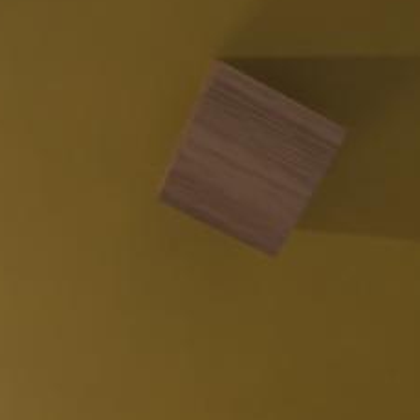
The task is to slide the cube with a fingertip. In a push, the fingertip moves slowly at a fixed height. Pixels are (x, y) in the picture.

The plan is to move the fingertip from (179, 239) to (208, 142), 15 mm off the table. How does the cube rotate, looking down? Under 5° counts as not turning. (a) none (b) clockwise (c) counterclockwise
b
